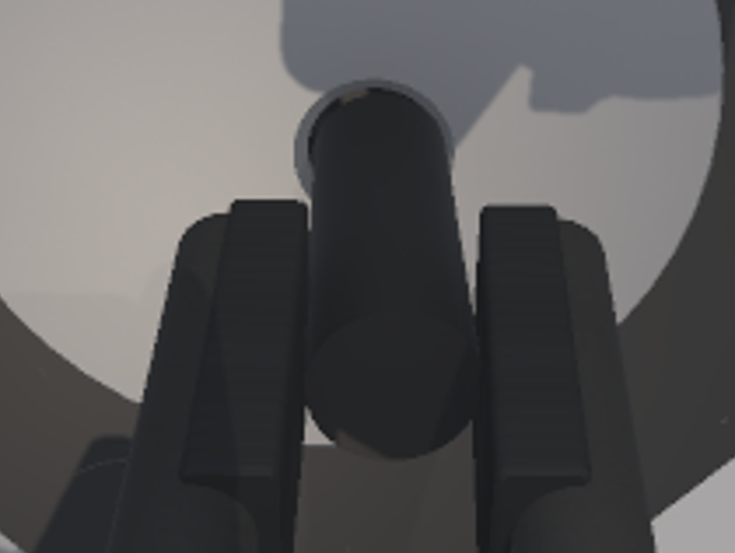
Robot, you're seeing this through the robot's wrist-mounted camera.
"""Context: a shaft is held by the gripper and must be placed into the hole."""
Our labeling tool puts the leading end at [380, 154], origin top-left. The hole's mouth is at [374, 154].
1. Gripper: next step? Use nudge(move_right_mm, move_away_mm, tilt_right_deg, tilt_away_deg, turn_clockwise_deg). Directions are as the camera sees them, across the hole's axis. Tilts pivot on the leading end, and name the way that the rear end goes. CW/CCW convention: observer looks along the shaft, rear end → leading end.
nudge(-0.8, 1.3, -3, -3, 0)
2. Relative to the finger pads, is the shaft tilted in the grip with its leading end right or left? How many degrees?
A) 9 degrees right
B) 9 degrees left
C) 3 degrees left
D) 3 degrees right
C
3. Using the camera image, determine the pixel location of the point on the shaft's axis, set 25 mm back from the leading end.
[386, 250]
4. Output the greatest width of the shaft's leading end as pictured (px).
133
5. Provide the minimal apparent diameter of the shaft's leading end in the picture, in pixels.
118
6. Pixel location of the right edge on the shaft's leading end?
[445, 156]
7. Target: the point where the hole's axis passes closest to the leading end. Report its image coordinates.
[373, 163]
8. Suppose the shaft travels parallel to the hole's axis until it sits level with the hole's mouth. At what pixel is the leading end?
[380, 146]
